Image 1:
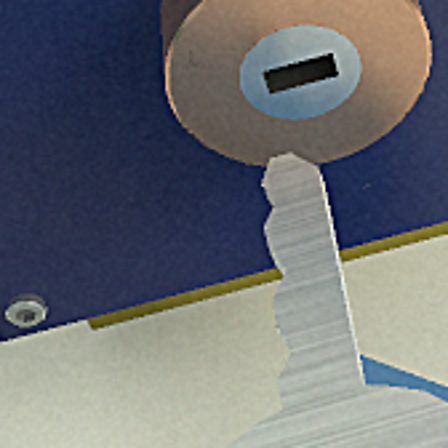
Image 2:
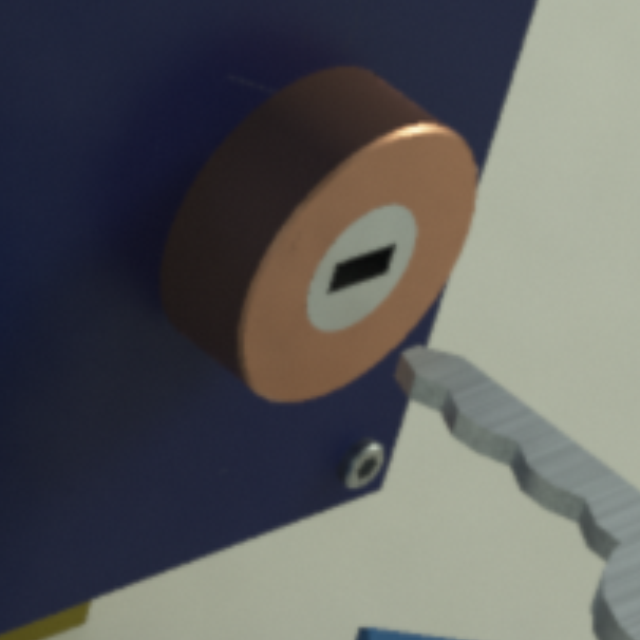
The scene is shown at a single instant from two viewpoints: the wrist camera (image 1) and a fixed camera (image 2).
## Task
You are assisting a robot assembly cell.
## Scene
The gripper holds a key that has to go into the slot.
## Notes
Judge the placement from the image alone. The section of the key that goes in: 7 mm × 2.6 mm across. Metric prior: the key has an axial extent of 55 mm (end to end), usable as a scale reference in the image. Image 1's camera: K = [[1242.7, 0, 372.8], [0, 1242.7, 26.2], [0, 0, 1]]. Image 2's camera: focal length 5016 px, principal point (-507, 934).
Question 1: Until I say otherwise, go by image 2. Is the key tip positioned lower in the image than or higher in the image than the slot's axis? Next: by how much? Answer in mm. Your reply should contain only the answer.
4.0 mm lower
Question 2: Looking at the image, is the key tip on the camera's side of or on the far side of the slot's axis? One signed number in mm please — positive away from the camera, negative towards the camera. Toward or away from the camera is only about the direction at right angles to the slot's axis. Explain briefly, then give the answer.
Image 2: tip at (406, 361), slot at (361, 268)
Image 1: tip at (283, 164), slot at (300, 73)
Let g be the gap along the axis, d the offset away from image 2's camera, and s the offset downward in image 2
s ≈ 4.0 mm
In image 2 it looks 8.0 mm out along the axis: 0.86 g + 0.51 d = 8.0
In image 1 it looks -3.4 mm across the axis (right is positive): 0.84 d - 0.54 s = -3.4
Solving: g = 10.2 mm, d = -1.5 mm
=> -1.5
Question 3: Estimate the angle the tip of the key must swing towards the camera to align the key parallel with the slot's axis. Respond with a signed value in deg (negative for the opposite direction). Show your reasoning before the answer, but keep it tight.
If it were straight, the key would be seen about 60° from end-on
It's seen about 61° from end-on
Its tail end leans 61 - 60 = 1° away from the camera, so its tip points towards the camera
=> -1
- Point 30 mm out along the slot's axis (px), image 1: (344, 294)
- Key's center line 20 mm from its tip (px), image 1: (311, 322)
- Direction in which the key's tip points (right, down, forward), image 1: [-0.18, -0.61, 0.77]
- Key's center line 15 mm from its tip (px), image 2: (528, 454)
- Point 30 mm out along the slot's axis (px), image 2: (603, 452)
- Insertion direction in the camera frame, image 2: [-0.59, -0.59, 0.54]
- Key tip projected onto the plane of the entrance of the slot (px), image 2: (326, 299)
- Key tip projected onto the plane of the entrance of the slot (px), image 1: (272, 97)
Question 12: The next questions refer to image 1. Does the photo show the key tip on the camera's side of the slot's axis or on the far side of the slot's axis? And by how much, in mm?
2.6 mm to the far side
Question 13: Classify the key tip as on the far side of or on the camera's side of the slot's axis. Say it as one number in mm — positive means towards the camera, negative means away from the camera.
-2.6
